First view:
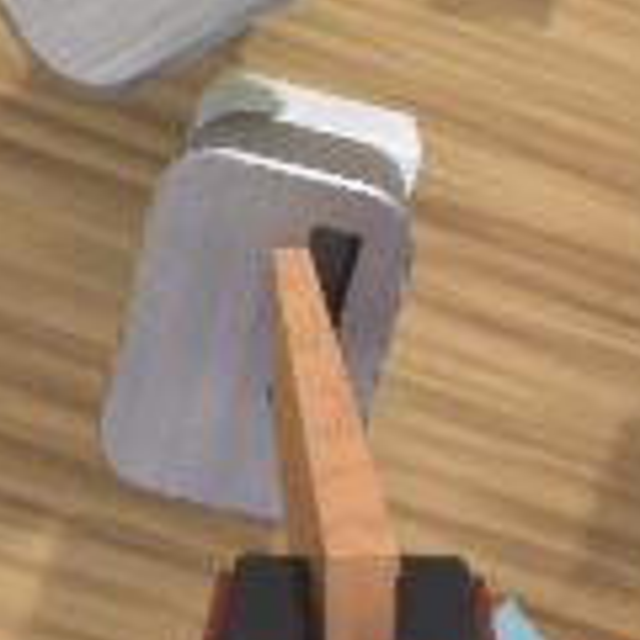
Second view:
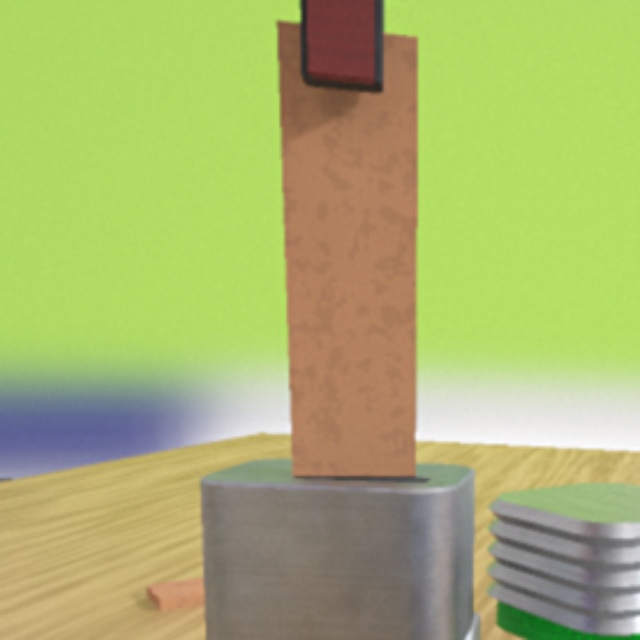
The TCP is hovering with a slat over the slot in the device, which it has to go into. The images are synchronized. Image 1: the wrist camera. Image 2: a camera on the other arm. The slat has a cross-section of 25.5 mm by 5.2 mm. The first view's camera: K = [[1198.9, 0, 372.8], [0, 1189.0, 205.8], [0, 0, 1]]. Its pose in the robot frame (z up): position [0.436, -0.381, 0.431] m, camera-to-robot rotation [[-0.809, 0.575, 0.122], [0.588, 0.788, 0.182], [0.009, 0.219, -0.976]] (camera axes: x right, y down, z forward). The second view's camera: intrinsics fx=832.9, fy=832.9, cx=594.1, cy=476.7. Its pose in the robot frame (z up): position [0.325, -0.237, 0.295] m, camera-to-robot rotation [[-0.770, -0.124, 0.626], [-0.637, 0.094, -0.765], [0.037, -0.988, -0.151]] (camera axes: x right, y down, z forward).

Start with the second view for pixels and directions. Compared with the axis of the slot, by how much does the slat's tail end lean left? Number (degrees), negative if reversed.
0
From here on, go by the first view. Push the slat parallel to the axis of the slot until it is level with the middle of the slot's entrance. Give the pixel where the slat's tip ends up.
(289, 330)
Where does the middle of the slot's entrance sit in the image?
(314, 319)
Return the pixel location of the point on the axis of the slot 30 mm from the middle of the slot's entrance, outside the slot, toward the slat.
(304, 396)
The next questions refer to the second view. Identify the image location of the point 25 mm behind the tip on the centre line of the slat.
(354, 358)
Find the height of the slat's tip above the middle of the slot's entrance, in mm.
0.4 mm
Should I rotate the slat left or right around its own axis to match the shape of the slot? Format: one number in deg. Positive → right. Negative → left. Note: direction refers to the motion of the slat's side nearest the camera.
-14
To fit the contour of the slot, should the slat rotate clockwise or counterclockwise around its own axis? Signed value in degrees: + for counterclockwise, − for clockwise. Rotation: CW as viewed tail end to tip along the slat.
-14
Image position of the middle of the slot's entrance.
(364, 478)
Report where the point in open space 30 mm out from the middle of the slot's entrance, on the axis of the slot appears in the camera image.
(363, 335)
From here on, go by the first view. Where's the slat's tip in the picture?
(289, 331)
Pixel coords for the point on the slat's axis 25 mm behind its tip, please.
(301, 396)
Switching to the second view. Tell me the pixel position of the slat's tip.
(355, 473)
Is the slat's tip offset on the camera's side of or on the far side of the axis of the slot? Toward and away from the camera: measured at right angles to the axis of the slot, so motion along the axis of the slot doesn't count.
far side
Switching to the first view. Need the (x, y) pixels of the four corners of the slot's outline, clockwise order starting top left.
(313, 223), (363, 236), (315, 411), (266, 399)
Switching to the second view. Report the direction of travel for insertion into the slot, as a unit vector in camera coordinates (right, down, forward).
[-0.04, 0.99, 0.15]
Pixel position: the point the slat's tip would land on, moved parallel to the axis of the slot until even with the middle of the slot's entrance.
(355, 475)
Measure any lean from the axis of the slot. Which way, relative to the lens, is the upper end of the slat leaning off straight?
Toward the lens
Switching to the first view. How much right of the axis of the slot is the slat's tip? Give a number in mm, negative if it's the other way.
-3.2
